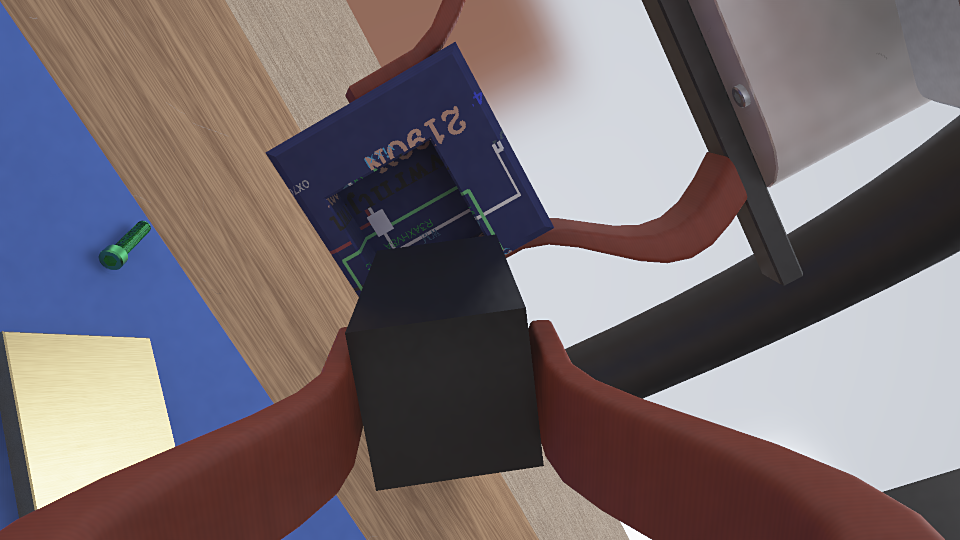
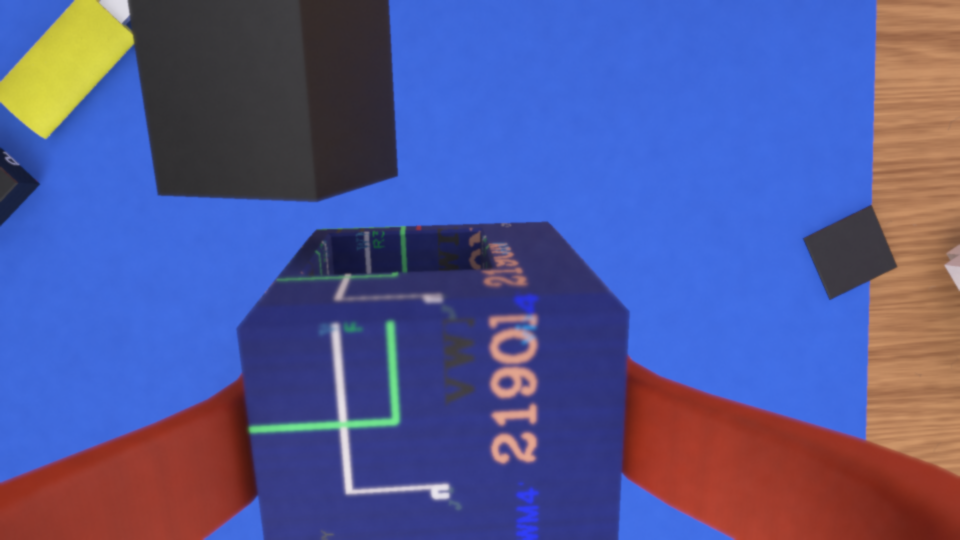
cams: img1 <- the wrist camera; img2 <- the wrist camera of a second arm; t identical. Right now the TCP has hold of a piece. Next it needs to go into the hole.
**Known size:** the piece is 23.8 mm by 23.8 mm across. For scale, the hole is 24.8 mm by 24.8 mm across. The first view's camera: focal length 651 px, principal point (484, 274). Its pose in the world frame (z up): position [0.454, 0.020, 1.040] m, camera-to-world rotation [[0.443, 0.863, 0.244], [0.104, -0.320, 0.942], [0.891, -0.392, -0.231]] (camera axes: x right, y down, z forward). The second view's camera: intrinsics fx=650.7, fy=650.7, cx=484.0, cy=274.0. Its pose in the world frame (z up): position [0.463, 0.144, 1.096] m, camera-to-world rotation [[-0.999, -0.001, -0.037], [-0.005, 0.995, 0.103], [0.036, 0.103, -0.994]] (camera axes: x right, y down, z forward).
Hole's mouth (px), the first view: (408, 221)
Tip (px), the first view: (445, 299)
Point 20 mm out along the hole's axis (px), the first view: (404, 242)
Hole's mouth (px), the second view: (403, 248)
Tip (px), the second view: (287, 185)
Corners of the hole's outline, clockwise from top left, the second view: (330, 233), (479, 228), (494, 268), (303, 275)
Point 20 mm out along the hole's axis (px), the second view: (396, 110)
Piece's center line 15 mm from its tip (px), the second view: (276, 75)
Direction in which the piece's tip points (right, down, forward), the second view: [0.02, 0.96, 0.28]
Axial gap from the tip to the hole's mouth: 9.9 mm
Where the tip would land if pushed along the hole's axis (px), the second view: (294, 251)
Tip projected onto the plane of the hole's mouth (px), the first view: (444, 285)
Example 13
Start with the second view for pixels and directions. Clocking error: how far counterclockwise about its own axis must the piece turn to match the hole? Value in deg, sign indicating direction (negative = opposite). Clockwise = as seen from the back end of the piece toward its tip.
22
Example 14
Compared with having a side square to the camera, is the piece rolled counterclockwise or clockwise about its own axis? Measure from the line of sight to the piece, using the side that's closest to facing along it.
Clockwise
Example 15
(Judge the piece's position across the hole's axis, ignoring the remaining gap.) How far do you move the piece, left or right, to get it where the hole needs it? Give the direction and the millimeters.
15.8 mm right
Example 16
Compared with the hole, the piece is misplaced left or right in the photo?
Left
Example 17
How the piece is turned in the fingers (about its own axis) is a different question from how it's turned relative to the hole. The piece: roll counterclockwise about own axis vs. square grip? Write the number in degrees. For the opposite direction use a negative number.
6
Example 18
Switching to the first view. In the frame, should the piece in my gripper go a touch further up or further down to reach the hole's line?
up
